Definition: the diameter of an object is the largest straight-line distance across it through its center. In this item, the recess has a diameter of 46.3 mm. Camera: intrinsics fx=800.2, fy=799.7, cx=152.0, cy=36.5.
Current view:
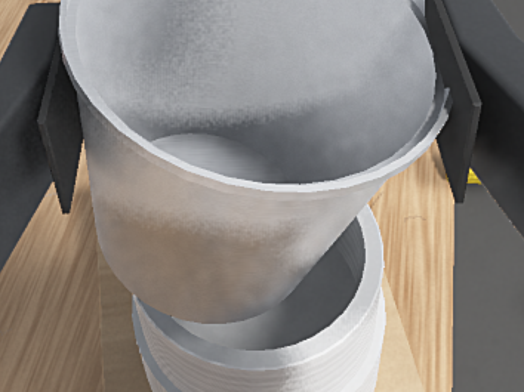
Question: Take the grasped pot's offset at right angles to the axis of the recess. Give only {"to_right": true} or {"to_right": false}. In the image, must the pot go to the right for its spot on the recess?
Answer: {"to_right": true}
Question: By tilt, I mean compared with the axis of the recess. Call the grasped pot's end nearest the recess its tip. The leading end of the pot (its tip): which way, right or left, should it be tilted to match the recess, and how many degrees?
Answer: Right, 13°
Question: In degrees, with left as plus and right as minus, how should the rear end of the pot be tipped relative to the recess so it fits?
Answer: +13°
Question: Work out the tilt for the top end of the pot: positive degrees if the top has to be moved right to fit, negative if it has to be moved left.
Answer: -13°
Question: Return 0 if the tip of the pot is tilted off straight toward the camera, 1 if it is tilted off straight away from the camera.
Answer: 1
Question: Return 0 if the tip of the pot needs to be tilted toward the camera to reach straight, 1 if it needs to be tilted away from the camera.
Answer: 0
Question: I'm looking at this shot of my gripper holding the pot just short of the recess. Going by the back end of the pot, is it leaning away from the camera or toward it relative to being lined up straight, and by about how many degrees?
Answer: Toward the camera, 3°
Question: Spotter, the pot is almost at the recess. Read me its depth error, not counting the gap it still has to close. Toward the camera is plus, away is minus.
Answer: -0.9 mm
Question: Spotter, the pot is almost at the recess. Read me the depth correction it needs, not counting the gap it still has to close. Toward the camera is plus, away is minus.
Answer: +0.9 mm
